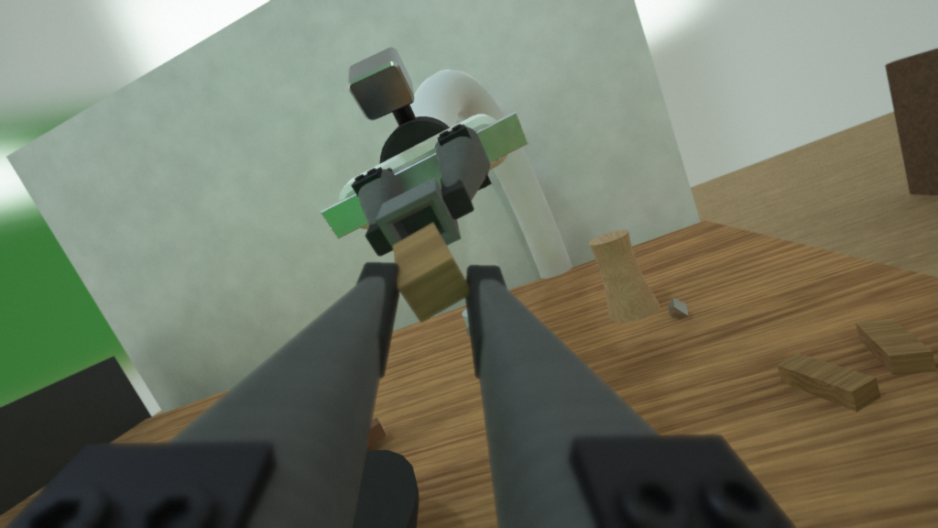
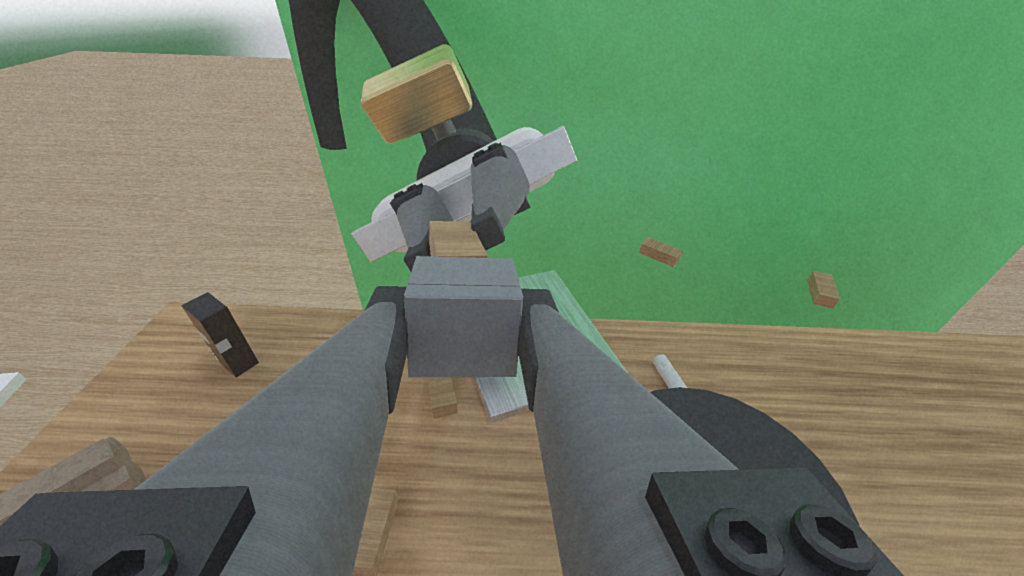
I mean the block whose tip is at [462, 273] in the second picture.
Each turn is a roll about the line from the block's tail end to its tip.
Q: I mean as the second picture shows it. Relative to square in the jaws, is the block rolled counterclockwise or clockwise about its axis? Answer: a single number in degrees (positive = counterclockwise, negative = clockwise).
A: -31
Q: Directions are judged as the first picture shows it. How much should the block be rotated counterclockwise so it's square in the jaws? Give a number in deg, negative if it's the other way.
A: -31
